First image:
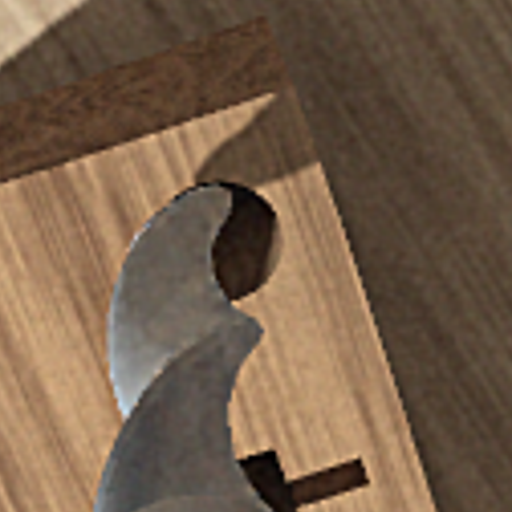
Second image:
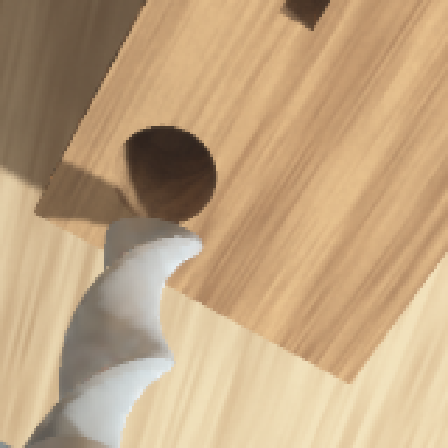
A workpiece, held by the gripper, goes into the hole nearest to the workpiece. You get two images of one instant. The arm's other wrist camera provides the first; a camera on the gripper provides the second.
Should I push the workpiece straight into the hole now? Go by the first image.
No. Shift the workpiece 4 mm right and 5 mm farther from the camera. Then push it straight in.
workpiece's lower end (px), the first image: [179, 229]
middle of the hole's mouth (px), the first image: [217, 243]
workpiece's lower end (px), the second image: [154, 238]
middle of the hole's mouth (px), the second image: [163, 176]
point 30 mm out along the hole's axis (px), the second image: [132, 272]
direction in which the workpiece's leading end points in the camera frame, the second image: [0.18, -0.50, 0.85]
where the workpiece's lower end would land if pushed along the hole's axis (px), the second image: [160, 217]
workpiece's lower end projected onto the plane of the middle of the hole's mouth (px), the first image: [178, 205]
